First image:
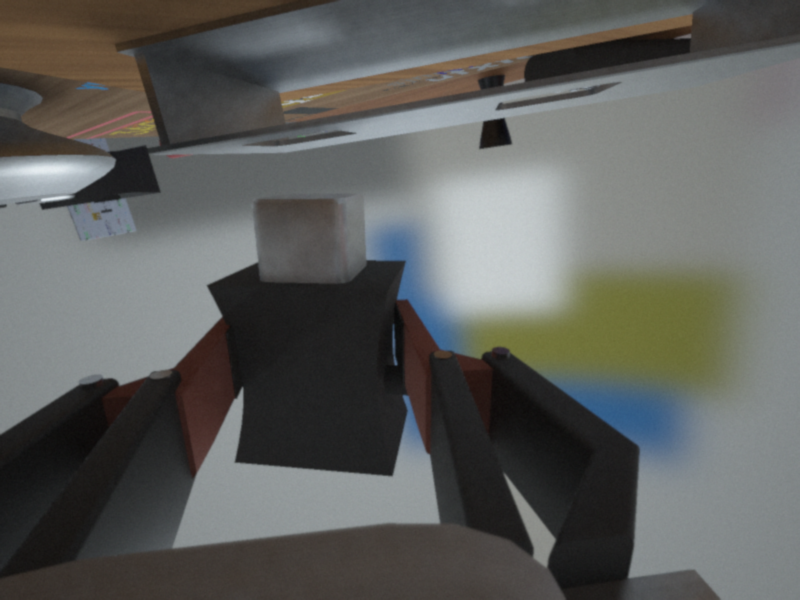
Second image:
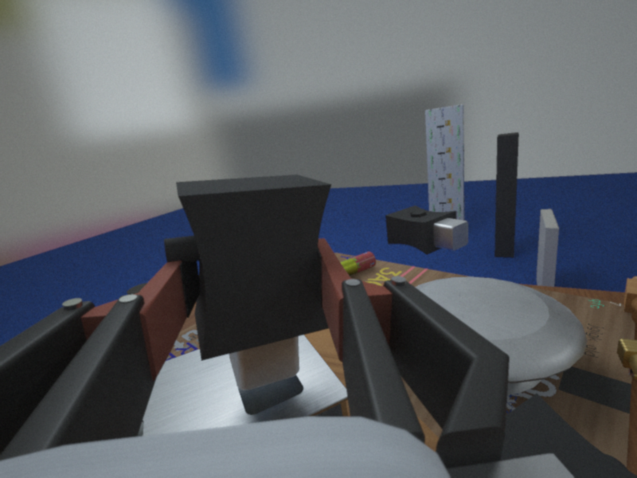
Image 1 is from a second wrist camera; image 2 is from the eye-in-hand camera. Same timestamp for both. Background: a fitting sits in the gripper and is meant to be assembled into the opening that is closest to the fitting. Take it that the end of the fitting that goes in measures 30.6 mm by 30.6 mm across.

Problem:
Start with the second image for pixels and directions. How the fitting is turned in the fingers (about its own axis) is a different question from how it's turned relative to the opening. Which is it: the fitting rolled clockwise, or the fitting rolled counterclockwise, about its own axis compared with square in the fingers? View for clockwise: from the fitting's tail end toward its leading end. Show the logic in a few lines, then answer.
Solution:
Across its leading end, its midline runs from (234, 372) to (290, 357)
Square in the fingers, that would run from (234, 367) to (292, 362)
So it's rolled about 16° counterclockwise
Answer: Counterclockwise
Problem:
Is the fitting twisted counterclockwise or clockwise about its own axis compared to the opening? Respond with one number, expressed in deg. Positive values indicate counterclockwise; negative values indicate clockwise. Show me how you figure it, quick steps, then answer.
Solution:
Across its leading end, its midline runs from (234, 372) to (290, 357)
Matched to the opening, that would run from (234, 373) to (290, 356)
So it's rolled about 1° clockwise
Answer: -1
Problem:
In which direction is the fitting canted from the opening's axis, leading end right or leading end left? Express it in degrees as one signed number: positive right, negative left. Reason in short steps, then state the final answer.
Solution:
Leading end at (263, 364)
50 mm back along its center line: (256, 274)
If it were straight, that would be at (243, 275)
The difference has a component of 13.5 px right
At about 2.2 px/mm, that's 13.5 / 2.2 = 6.1 mm
Its tail end leans asin(6.1 / 50) = 7° that way, so its leading end points left
Answer: -7
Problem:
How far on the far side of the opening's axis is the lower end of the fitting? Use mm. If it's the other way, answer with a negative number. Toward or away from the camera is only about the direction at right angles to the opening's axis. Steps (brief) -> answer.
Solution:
The second image: leading end at (263, 364), opening at (269, 385)
The first image: leading end at (311, 196), opening at (303, 139)
Let g be the gap along the axis, d the offset away from the second image's camera, and s the offset to the right in the second image
s ≈ -0.4 mm
In the second image it looks 10.0 mm out along the axis: 0.78 g + 0.63 d = 10.0
In the first image it looks 17.7 mm out along the axis: 1.0 g + 0.07 d + 0.02 s = 17.7
Solving: g = 18.2 mm, d = -6.6 mm
Answer: -6.6
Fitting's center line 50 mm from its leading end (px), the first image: (321, 335)
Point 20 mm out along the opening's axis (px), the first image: (315, 199)
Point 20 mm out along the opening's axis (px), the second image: (262, 354)
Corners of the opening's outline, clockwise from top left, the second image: (234, 379), (286, 358), (306, 391), (247, 418)
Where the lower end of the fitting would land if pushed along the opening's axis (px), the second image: (270, 393)
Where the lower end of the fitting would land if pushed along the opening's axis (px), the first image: (299, 138)
